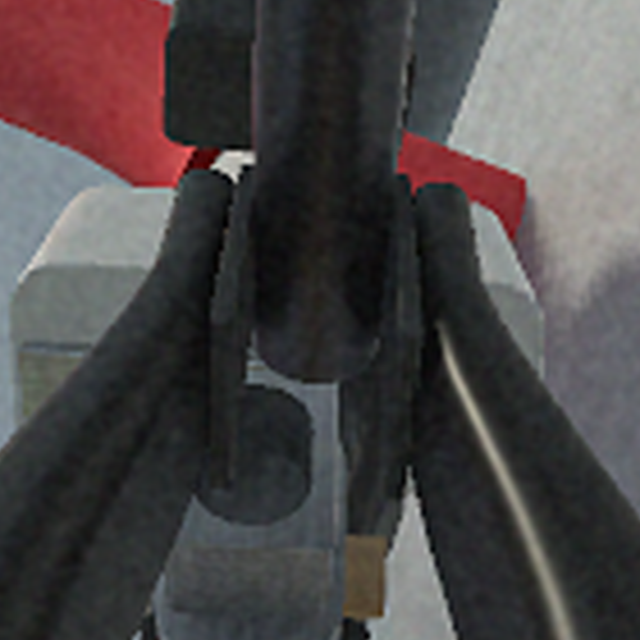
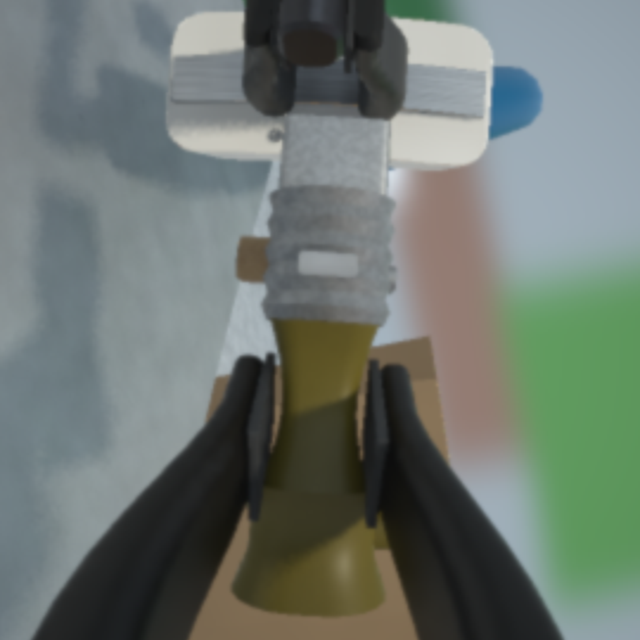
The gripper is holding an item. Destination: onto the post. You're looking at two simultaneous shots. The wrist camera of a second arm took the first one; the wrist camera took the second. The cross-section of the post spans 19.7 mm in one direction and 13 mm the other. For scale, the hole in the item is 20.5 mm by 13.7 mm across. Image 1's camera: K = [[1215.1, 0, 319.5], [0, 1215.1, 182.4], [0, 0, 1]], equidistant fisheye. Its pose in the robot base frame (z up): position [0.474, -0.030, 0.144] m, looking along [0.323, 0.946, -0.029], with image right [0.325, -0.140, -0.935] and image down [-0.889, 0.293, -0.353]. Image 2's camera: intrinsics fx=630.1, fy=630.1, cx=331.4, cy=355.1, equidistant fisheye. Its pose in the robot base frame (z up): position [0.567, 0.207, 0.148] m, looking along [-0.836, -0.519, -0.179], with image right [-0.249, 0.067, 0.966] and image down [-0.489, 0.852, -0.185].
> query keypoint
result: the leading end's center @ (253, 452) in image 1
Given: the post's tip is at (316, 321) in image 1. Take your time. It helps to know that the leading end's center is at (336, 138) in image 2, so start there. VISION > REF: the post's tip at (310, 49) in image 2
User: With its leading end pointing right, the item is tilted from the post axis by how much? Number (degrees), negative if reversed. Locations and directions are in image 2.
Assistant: 0
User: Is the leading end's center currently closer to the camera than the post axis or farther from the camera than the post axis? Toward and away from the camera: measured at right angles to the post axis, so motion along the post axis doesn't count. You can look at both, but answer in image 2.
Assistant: farther
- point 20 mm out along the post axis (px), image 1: (310, 436)
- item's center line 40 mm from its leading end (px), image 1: (253, 622)
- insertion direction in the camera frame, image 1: [0.04, -0.76, -0.65]
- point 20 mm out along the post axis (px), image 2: (302, 141)
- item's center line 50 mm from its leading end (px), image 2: (320, 391)
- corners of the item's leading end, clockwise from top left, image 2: (283, 112), (392, 119), (380, 160), (291, 154)
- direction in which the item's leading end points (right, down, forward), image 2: [0.06, -1.00, -0.02]
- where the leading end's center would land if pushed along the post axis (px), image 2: (342, 61)
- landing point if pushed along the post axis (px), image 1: (253, 352)
